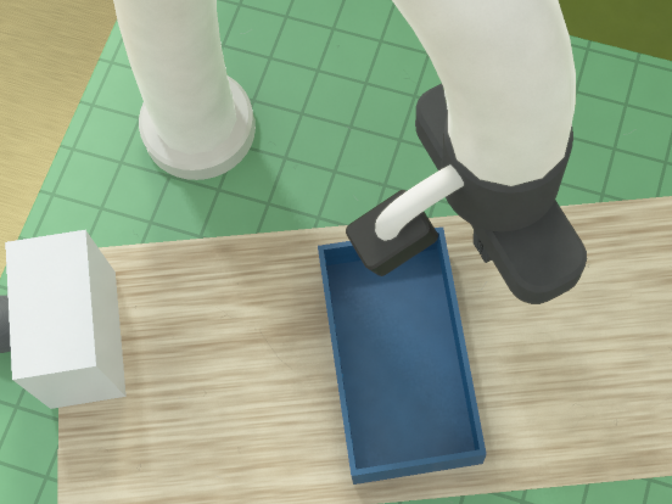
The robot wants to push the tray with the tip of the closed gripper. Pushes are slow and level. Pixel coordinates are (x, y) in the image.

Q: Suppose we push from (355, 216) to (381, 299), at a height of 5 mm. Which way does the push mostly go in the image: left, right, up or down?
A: down

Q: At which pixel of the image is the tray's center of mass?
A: (399, 355)

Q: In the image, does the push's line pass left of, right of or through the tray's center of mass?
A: Through it

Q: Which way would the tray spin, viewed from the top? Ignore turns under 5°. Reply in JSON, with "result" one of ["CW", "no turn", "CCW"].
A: {"result": "no turn"}
